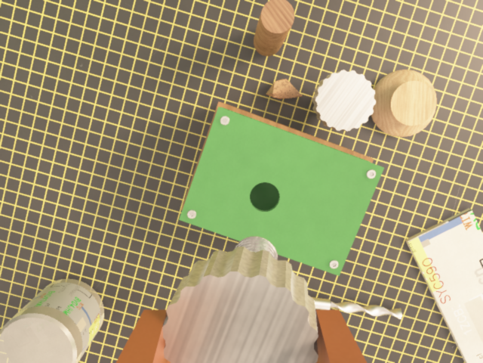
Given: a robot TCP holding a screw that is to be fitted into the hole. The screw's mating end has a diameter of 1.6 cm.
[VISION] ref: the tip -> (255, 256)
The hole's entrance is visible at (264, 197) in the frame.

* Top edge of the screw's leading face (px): (255, 236)
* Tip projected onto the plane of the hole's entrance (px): (250, 204)
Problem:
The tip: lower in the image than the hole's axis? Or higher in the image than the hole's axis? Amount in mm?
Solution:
Lower, 4.1 mm
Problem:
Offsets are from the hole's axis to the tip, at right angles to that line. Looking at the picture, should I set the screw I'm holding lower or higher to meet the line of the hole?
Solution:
higher
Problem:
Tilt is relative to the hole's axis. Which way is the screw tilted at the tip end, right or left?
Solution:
Right
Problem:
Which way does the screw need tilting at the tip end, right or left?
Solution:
Left
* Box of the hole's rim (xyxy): [249, 182, 279, 211]
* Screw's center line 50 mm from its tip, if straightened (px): (261, 323)
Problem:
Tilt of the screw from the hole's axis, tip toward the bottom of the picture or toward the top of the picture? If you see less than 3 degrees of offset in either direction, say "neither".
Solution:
Up
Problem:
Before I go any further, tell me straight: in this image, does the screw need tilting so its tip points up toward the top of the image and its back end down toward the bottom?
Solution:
No
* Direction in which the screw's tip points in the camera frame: [0.11, -0.25, 0.96]
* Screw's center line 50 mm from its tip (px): (239, 339)
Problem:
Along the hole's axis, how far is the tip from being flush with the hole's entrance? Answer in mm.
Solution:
Can't tell exactly from nearly end-on: about 70 to 96 mm. A look from the side would settle it.
